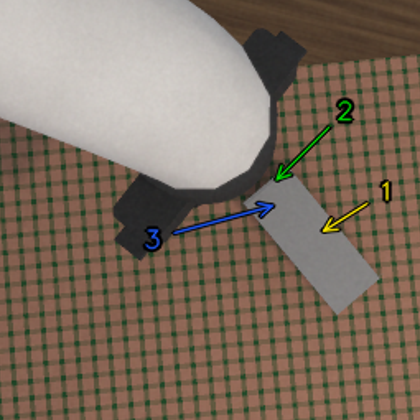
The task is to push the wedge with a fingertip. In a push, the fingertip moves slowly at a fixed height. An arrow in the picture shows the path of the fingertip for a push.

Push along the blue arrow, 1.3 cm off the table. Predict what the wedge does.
It slides, and turns clockwise by about 25° (seen from above).
